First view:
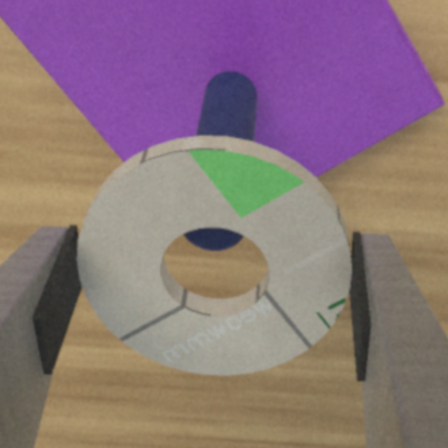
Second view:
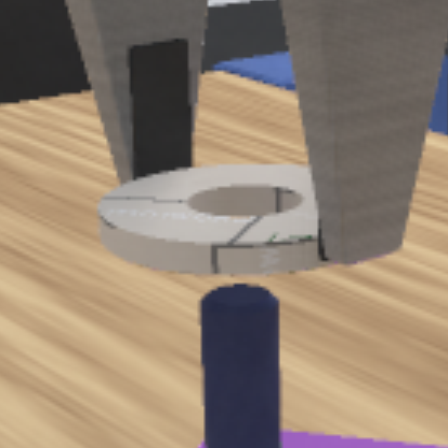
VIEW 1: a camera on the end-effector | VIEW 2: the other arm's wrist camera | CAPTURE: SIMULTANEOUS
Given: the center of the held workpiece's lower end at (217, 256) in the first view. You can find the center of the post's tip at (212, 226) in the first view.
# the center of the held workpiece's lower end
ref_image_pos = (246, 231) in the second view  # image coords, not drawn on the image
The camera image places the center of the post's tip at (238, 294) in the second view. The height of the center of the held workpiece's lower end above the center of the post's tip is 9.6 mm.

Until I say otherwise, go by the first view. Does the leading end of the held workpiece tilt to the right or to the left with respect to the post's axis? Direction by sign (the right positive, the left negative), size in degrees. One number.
0
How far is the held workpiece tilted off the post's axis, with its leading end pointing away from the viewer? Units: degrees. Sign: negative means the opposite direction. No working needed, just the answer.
0
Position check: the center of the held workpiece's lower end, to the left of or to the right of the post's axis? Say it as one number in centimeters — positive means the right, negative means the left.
0.1
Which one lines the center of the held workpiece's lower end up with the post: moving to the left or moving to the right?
left
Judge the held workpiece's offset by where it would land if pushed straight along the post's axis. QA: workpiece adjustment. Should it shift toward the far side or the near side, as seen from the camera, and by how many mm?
Far side, 1 mm
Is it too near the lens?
Yes
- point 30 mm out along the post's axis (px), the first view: (196, 344)
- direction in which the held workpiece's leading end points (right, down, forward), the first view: [0.01, -0.60, 0.80]
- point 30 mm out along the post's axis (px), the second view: (232, 88)
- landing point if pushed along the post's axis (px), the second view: (247, 295)
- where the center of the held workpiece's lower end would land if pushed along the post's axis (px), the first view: (221, 223)
